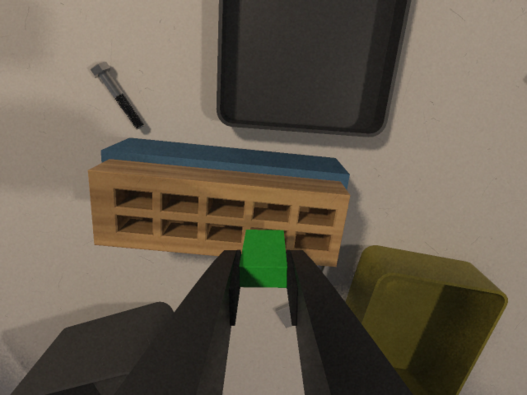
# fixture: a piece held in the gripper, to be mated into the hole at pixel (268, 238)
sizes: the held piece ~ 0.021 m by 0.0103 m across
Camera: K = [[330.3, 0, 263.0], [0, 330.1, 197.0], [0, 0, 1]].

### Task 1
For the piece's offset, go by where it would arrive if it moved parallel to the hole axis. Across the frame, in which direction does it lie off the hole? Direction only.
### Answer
left
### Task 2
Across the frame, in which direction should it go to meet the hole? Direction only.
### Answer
right
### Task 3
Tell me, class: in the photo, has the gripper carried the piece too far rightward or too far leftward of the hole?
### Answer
It has carried it too far leftward.
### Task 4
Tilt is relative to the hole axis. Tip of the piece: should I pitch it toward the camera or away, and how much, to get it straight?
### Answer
Toward, 3.1°
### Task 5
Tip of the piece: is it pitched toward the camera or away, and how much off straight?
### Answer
Away, 3.1°
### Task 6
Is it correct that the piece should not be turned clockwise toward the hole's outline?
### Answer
No
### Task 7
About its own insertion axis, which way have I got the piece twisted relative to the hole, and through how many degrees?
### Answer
Counterclockwise, through 5.6 degrees.
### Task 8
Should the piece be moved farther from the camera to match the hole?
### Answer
Yes
